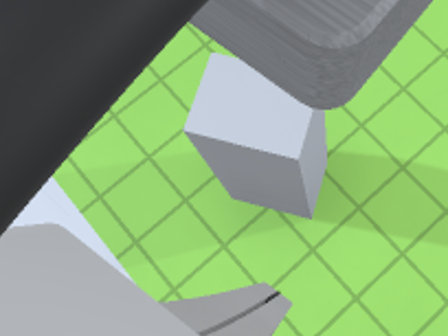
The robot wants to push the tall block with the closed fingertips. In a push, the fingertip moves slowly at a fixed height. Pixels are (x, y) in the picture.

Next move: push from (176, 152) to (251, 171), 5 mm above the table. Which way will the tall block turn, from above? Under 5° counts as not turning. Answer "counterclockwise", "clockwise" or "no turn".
no turn
